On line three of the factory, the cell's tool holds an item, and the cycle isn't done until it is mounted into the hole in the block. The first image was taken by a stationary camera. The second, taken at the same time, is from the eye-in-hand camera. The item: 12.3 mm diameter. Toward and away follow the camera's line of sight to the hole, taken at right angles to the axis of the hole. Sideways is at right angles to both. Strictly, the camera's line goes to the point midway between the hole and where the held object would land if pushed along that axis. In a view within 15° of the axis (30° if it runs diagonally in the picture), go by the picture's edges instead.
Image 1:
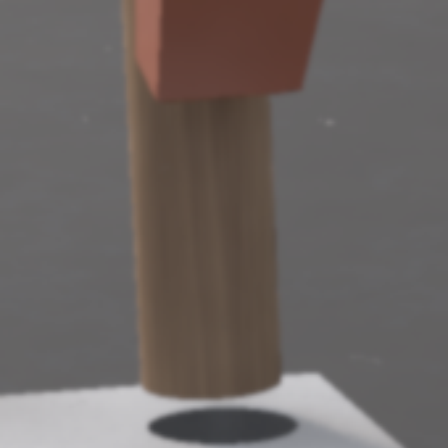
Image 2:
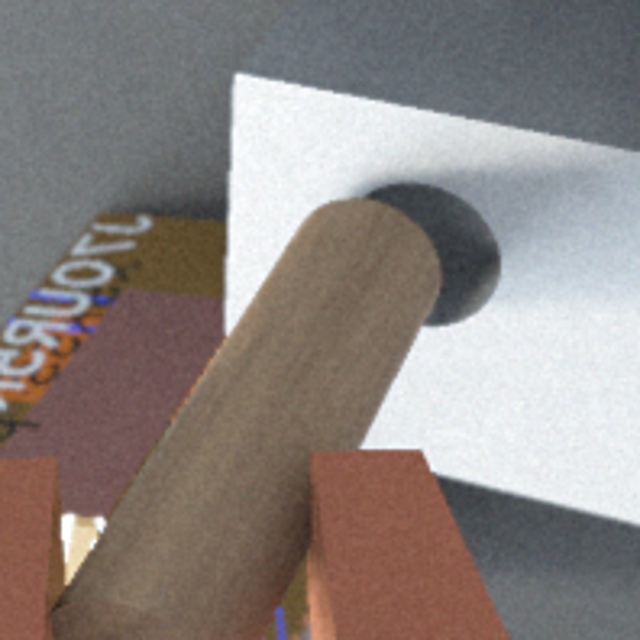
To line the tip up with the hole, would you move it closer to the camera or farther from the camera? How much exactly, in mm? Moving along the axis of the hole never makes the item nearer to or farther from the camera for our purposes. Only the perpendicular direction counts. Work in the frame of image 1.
closer, 3.4 mm

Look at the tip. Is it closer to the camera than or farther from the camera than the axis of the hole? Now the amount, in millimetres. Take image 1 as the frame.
farther, 3.4 mm

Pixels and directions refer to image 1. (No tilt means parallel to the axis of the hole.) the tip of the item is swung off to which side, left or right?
right

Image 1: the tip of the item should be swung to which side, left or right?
left
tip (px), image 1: (212, 383)
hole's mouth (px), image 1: (222, 425)
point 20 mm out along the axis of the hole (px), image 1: (219, 198)
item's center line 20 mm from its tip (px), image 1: (201, 157)
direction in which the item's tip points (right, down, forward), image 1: [0.05, 0.98, 0.21]
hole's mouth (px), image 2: (419, 256)
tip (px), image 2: (365, 266)
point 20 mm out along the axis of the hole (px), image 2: (342, 395)
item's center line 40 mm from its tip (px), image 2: (174, 597)
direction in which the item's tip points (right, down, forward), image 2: [0.37, -0.58, 0.72]
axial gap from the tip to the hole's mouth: 2.9 mm
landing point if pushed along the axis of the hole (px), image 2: (376, 247)
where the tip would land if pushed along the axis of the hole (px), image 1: (212, 416)
